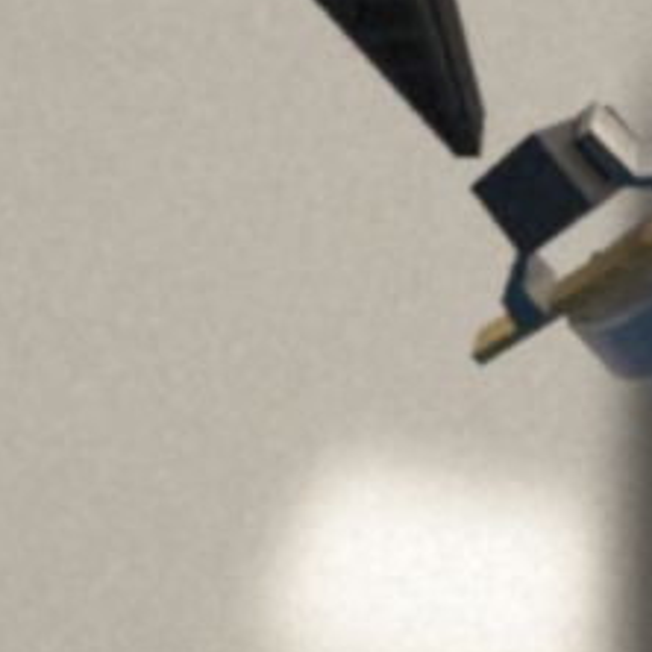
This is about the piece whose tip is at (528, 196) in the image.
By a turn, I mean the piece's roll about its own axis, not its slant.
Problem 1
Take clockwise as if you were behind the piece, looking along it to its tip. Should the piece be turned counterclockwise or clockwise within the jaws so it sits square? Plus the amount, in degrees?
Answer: counterclockwise, 6 deg

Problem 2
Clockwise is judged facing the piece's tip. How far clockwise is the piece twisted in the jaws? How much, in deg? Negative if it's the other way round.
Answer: -6

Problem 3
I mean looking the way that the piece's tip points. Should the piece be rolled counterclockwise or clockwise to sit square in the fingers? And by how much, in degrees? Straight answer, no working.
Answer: counterclockwise, 6 deg
